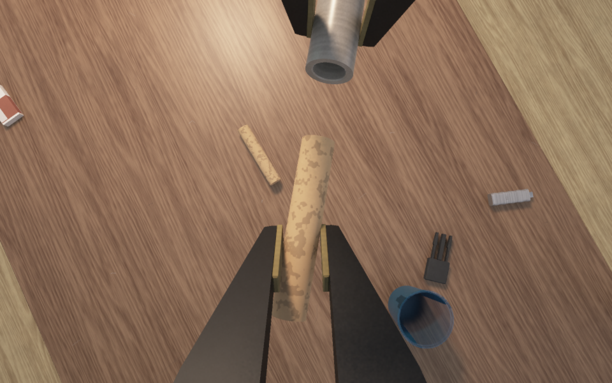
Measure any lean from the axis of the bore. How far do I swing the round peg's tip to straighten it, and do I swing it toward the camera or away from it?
2°, away from the camera

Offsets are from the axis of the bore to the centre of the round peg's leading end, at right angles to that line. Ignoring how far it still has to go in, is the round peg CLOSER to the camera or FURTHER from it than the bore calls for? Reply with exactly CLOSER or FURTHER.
FURTHER

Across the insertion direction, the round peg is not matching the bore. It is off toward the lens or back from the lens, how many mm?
Back from the lens, 2 mm.
